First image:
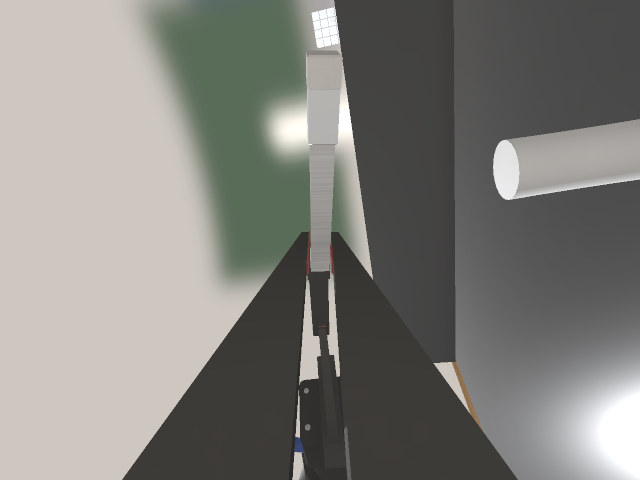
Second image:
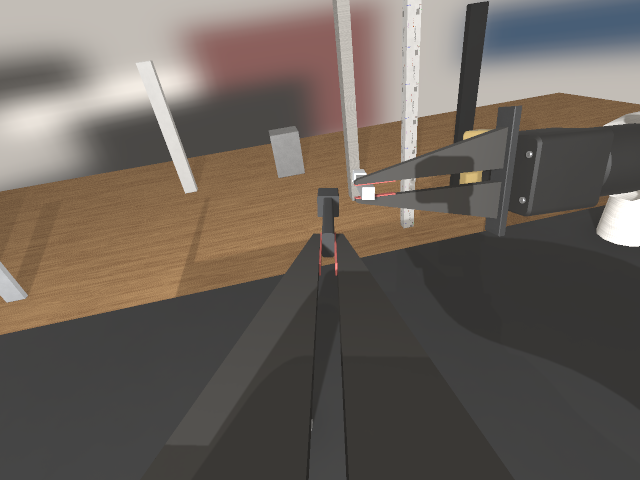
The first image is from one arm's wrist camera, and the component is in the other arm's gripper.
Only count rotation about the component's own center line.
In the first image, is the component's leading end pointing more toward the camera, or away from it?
toward
